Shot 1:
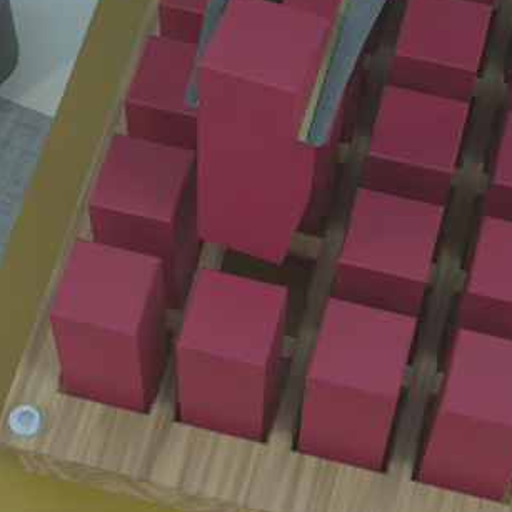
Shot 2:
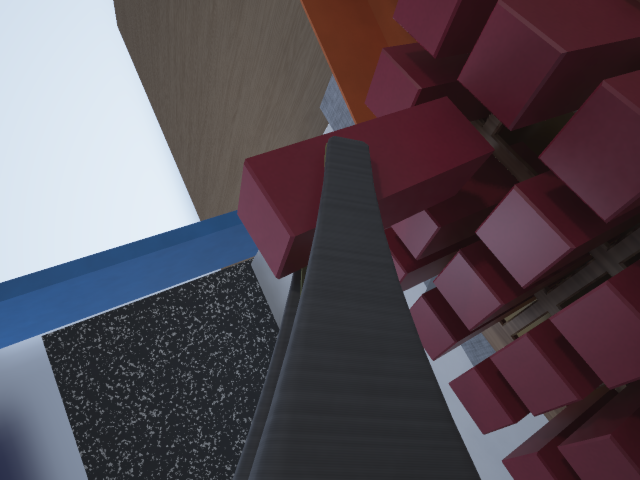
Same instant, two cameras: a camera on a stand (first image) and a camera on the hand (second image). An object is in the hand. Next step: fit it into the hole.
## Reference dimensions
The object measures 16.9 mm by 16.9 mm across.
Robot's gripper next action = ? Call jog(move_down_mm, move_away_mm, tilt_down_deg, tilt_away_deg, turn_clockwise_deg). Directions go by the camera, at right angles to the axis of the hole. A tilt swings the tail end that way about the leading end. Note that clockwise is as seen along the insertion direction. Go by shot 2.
jog(2.6, 0.2, -3, 2, -6)
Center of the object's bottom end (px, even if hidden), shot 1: (254, 218)
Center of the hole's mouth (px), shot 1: (261, 285)
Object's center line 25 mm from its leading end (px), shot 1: (258, 139)
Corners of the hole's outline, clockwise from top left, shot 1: (228, 235), (317, 256), (295, 336), (204, 314)
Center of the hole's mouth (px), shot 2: (535, 131)
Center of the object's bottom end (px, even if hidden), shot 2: (452, 147)
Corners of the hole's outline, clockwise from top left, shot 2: (531, 78), (588, 126), (538, 181), (492, 135)
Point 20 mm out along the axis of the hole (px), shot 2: (485, 148)
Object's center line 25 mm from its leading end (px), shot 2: (373, 178)
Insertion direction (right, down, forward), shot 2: [0.85, -0.32, 0.42]
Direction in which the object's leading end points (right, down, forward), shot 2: [0.81, -0.37, 0.45]
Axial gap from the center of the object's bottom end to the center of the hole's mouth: 30.8 mm
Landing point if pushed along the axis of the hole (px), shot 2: (533, 122)
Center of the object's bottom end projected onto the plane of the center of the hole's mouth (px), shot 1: (251, 292)
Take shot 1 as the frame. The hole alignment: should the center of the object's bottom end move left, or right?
Right
